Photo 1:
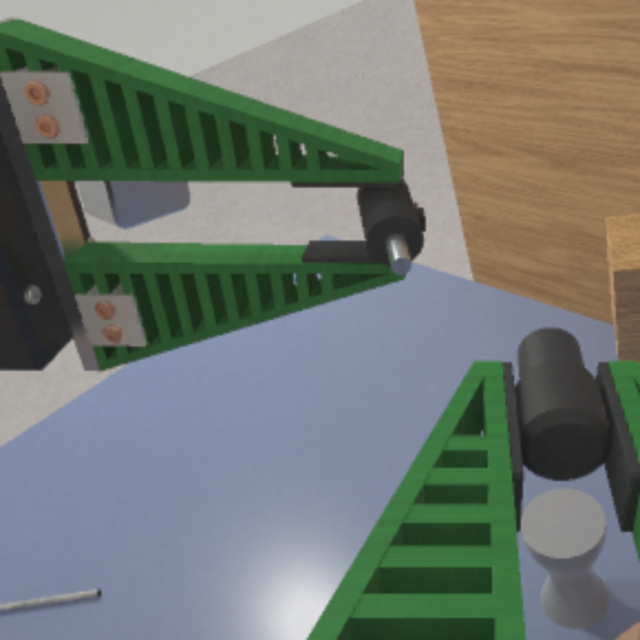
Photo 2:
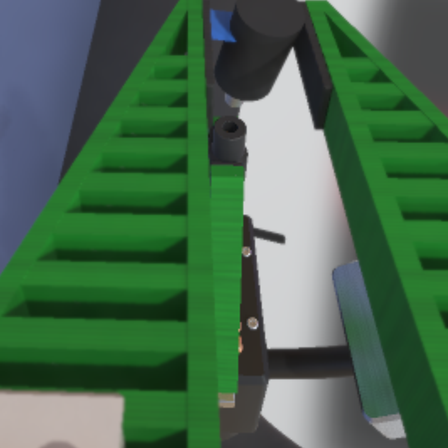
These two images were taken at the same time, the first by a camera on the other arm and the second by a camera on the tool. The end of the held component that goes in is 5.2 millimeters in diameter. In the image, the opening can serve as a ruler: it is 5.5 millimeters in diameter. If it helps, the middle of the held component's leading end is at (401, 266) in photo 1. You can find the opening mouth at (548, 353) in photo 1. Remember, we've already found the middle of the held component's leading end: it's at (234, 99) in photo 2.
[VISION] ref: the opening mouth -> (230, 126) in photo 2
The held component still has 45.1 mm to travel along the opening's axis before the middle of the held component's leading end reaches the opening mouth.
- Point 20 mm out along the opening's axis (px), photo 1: (539, 302)
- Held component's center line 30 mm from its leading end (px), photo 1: (386, 206)
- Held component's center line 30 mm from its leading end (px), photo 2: (263, 27)
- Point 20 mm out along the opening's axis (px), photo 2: (233, 86)
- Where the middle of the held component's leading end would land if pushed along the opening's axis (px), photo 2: (224, 203)
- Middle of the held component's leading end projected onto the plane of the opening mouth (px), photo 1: (382, 368)
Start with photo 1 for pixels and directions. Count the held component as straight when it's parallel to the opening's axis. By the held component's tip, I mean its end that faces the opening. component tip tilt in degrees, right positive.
13
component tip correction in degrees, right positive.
-13
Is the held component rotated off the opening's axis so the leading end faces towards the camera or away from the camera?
Away
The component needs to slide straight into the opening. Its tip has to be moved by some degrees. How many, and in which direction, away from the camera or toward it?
8 degrees, toward the camera.
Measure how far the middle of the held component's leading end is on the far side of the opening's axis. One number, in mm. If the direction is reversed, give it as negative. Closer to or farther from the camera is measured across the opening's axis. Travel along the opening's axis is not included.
4.0
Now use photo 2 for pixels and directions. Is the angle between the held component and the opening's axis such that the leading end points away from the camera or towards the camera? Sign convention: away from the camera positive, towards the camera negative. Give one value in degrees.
11
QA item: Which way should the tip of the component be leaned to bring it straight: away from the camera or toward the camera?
The tip should be leaned 11° toward the camera.
